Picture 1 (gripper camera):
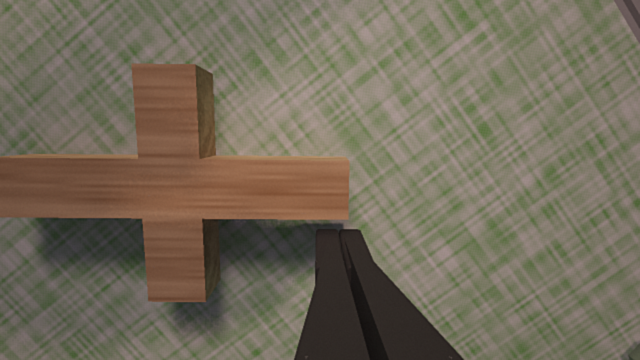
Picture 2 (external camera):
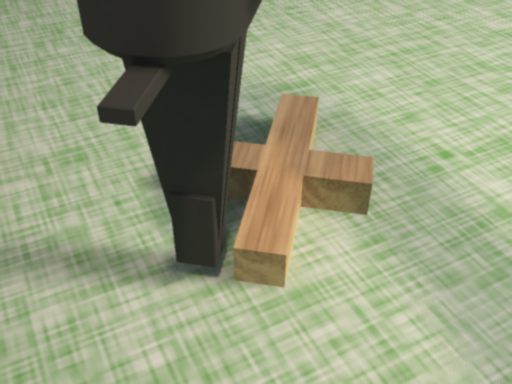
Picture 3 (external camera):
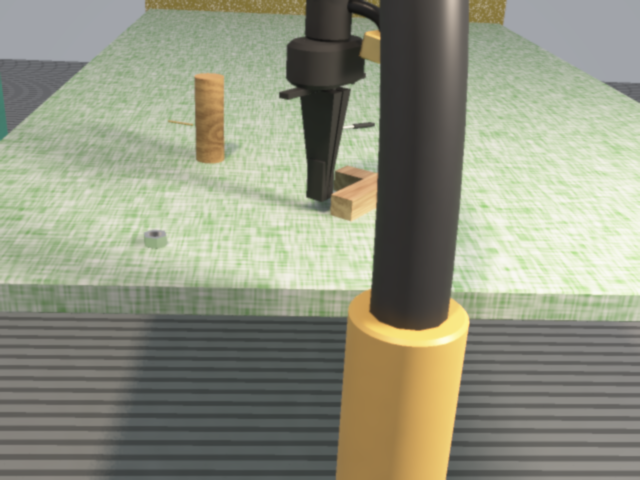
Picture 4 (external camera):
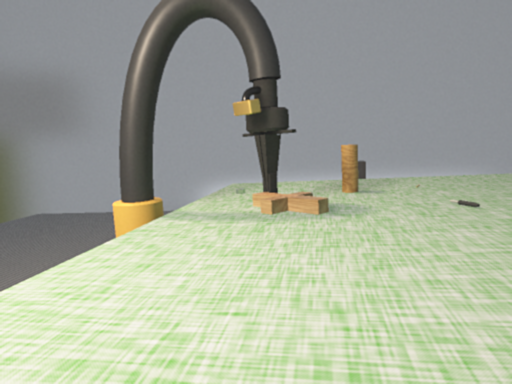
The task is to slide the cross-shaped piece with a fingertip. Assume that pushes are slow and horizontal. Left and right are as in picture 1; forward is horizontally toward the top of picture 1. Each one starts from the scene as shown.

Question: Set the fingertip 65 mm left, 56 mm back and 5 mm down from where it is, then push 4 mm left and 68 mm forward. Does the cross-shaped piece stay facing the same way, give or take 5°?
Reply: Yes

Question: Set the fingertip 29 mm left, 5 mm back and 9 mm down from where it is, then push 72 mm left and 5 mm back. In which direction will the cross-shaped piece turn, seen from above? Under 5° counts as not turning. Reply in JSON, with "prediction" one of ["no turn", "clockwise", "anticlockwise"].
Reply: {"prediction": "clockwise"}

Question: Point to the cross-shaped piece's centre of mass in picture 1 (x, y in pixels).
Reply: (181, 184)
